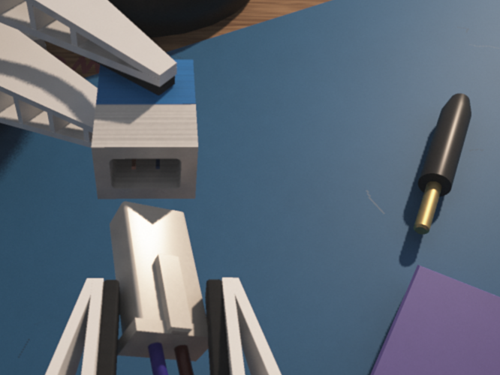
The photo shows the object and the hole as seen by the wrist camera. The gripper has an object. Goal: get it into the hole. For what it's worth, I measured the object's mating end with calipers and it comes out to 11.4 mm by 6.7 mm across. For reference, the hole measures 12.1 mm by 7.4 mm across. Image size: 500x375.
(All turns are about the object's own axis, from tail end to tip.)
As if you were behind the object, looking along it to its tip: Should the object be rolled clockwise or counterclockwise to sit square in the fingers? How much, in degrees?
25° counterclockwise
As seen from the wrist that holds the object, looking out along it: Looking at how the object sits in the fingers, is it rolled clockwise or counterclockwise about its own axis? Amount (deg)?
25° clockwise
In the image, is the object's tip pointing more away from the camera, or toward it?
Away
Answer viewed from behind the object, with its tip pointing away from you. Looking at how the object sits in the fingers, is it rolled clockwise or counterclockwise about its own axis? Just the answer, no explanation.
Clockwise
